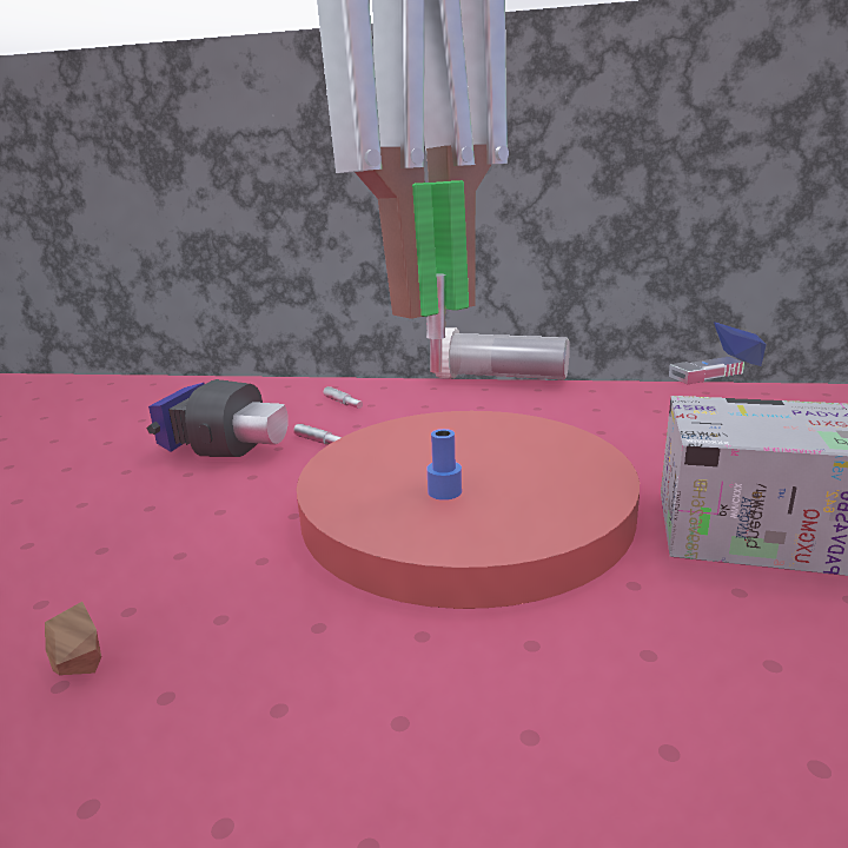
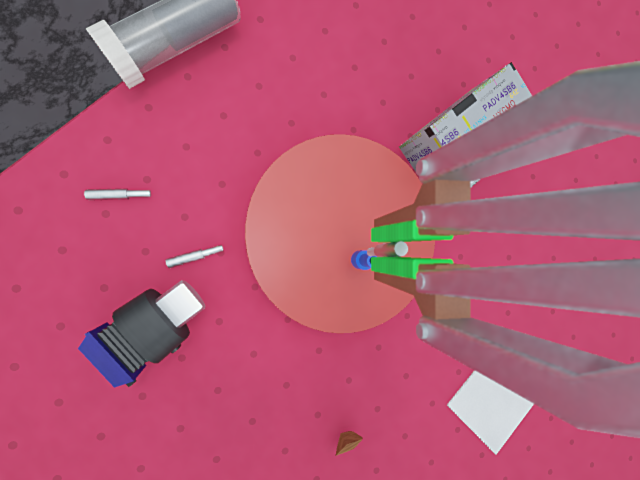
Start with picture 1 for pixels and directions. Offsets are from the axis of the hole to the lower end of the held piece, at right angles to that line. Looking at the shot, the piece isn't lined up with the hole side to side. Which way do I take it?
Right
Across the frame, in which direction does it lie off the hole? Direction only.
left
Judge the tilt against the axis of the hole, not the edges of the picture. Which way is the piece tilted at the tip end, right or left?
Left
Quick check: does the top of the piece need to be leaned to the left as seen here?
Yes.
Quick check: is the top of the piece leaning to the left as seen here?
No.
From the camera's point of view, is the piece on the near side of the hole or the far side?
The far side.
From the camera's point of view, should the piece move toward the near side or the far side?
Toward the near side.
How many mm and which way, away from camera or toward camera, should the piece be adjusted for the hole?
10.9 mm toward the camera.
